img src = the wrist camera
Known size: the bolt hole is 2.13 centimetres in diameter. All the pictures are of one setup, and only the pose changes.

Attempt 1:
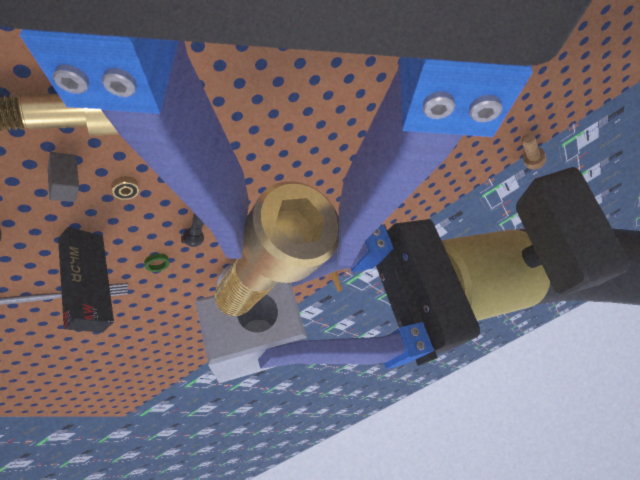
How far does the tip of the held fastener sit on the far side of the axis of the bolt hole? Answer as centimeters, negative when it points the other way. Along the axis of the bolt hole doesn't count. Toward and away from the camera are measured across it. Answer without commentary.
0.7
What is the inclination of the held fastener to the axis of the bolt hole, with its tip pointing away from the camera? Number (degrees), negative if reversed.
4
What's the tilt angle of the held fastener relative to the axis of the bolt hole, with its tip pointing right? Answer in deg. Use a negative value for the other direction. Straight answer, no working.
-16
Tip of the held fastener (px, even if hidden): [233, 297]
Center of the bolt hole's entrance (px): [257, 312]
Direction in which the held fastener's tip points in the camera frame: [-0.39, 0.37, 0.85]

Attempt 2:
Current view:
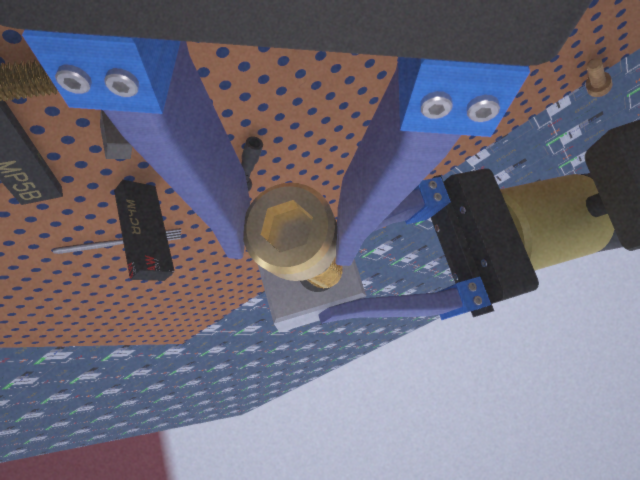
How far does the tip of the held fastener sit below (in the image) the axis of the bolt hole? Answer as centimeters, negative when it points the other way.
-0.1
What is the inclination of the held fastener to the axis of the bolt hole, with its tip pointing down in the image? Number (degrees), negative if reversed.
-3
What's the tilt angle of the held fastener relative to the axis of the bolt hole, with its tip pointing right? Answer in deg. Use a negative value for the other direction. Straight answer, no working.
10
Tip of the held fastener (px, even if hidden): [324, 270]
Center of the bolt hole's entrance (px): [317, 272]
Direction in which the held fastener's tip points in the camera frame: [0.14, 0.21, 0.97]

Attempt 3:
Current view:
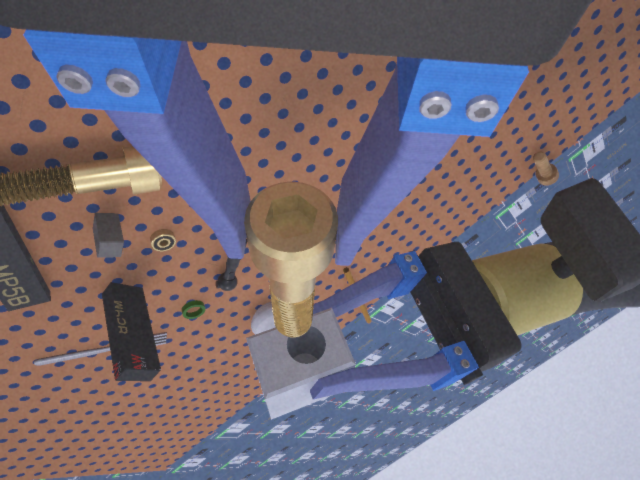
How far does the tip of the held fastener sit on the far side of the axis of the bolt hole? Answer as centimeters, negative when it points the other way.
0.6
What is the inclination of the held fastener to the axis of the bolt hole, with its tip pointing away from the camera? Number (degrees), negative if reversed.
0
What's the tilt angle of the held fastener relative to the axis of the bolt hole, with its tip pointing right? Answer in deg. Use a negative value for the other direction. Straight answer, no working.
0
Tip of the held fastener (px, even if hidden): [293, 319]
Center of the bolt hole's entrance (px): [306, 344]
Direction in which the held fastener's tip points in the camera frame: [-0.04, 0.50, 0.87]

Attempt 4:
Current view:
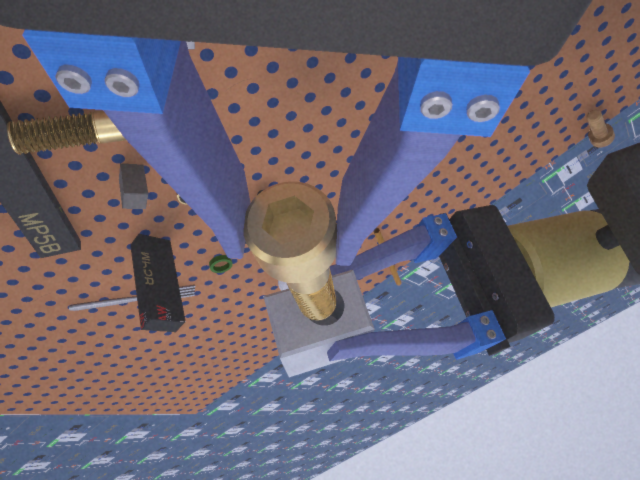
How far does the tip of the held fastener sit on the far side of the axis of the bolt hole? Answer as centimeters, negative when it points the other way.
0.0
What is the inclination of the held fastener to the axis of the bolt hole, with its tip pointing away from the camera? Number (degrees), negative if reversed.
1
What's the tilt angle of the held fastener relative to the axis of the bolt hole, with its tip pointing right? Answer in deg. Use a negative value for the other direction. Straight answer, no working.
5
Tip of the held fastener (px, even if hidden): [317, 302]
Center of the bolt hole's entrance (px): [324, 305]
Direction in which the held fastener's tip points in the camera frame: [0.10, 0.40, 0.91]

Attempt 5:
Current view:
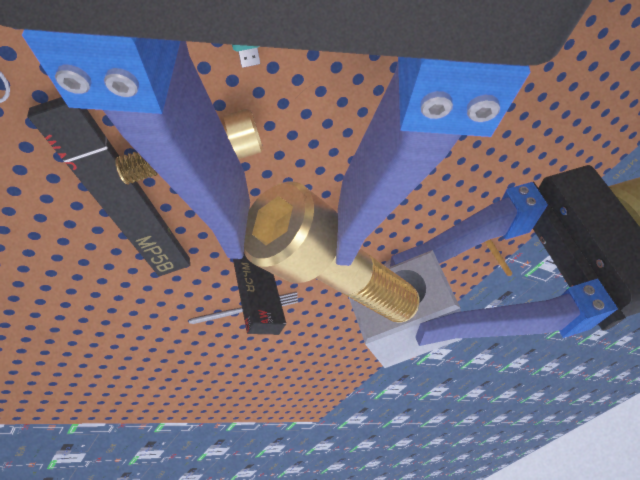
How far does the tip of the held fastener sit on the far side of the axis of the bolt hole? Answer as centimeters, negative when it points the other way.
-1.1
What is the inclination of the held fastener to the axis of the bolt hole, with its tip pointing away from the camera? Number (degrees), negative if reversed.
-6
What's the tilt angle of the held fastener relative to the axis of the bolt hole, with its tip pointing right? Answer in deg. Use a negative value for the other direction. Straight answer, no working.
18
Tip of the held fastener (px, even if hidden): [401, 303]
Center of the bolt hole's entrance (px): [405, 288]
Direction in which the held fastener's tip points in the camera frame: [0.57, 0.38, 0.73]

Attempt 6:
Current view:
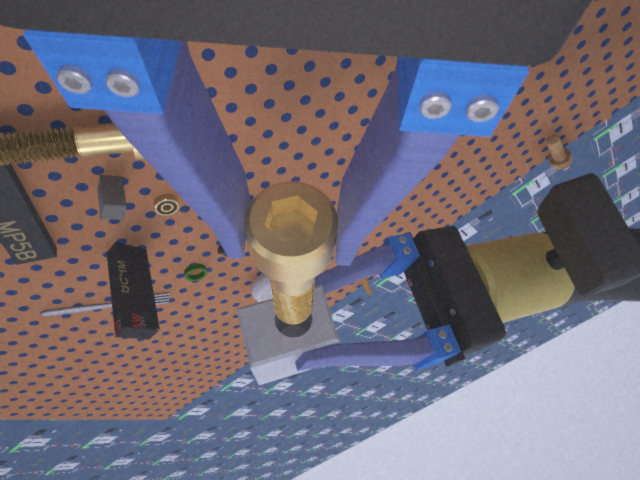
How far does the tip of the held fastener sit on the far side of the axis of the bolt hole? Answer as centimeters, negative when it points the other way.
0.0
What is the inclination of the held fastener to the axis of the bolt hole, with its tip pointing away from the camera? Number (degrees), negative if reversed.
0
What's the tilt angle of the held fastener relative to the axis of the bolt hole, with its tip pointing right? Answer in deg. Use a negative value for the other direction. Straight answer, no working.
0
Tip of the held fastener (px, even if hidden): [293, 306]
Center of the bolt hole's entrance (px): [293, 318]
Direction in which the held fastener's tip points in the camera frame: [-0.05, 0.43, 0.90]

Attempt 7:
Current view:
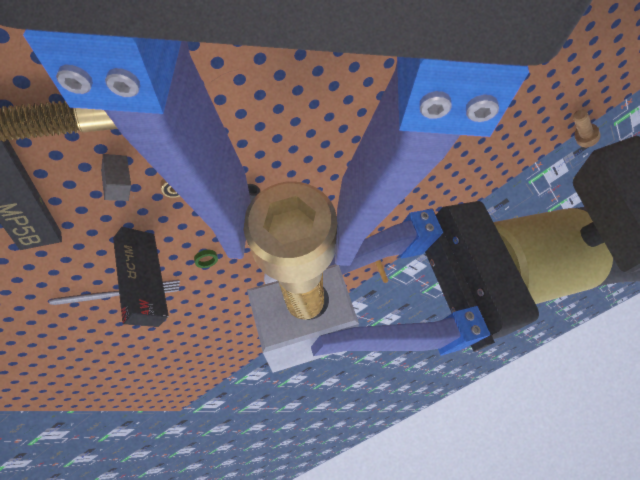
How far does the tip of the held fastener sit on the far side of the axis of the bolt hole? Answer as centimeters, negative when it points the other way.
-0.1
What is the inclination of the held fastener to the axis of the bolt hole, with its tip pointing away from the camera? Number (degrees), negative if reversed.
1
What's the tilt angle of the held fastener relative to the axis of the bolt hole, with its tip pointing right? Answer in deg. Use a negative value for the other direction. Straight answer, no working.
2
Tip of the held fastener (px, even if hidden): [305, 301]
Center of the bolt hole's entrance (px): [308, 299]
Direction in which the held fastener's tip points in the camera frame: [0.02, 0.40, 0.92]

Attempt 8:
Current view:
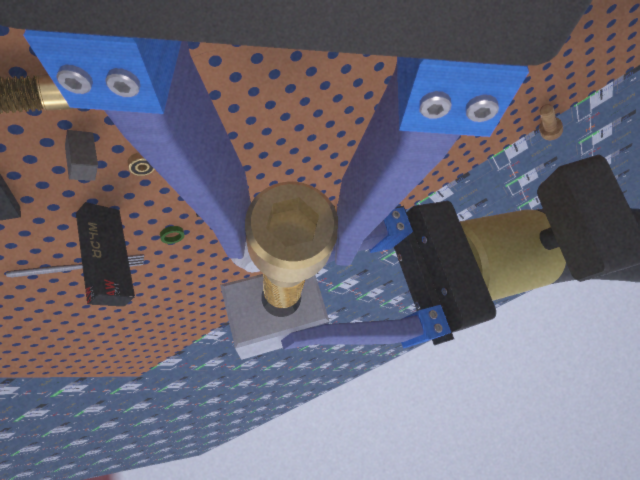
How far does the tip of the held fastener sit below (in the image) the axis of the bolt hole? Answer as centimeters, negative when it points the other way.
-0.2
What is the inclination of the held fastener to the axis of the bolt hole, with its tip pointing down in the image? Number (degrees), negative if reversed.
0
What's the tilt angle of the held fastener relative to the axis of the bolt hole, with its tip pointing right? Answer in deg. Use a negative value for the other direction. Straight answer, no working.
0
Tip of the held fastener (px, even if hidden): [282, 290]
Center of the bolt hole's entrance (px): [281, 297]
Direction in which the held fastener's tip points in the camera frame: [-0.11, 0.33, 0.94]
